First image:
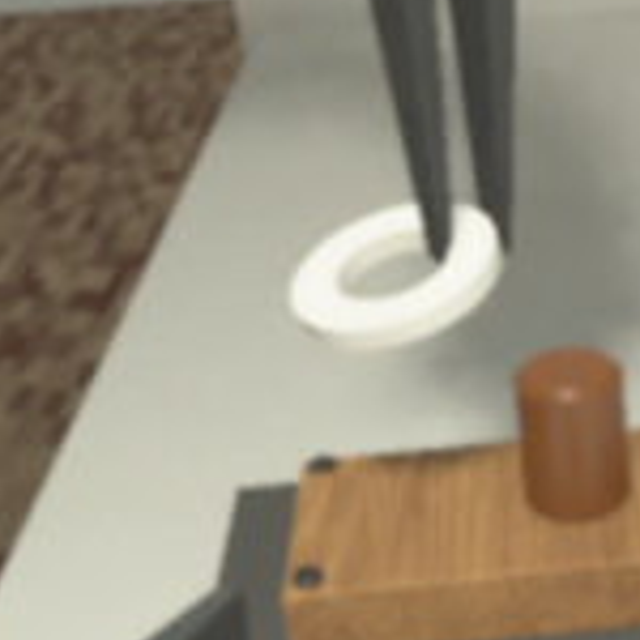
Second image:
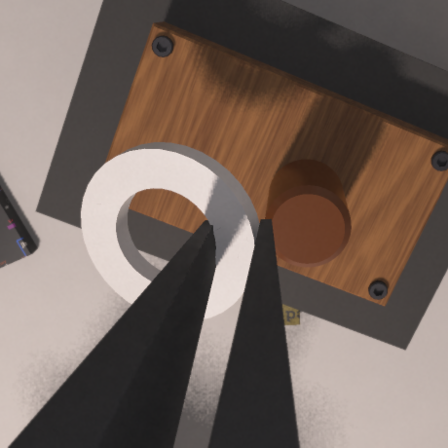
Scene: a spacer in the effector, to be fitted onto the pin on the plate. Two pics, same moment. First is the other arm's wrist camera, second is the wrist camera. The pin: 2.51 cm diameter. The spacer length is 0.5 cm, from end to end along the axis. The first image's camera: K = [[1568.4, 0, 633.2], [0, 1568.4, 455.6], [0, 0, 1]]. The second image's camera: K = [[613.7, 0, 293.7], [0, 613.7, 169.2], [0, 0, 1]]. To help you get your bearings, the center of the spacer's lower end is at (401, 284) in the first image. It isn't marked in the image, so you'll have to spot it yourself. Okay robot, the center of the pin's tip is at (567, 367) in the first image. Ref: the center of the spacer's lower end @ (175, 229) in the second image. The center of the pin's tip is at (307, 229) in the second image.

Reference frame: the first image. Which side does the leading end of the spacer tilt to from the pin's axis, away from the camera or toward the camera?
Away
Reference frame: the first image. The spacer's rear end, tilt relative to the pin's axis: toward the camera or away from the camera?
Toward
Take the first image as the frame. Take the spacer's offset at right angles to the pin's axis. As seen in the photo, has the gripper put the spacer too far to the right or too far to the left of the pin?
It has put it too far to the left.
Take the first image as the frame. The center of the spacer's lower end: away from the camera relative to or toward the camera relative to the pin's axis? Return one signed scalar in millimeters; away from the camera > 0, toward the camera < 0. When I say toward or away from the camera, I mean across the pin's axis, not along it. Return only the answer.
-3.3
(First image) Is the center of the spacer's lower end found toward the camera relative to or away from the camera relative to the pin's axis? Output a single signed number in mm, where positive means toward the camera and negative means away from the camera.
3.3
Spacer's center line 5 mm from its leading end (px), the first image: (392, 265)
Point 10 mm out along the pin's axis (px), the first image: (564, 326)
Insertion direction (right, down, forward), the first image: [0.05, 0.87, 0.49]
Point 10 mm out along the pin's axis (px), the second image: (308, 242)
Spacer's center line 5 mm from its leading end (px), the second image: (165, 238)
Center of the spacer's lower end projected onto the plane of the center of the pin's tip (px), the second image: (191, 198)
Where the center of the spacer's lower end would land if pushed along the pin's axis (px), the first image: (415, 389)
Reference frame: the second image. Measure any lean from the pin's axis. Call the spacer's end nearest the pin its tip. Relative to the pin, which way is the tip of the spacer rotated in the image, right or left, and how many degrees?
Right, 14 degrees
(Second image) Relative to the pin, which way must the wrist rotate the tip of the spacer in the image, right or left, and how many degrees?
Left, 14 degrees
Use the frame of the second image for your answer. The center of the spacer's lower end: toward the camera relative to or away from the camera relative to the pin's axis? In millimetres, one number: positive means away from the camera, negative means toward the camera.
-2.0
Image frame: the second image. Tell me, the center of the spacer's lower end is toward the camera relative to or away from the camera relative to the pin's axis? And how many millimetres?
Toward, 2.0 mm
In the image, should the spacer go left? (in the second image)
No
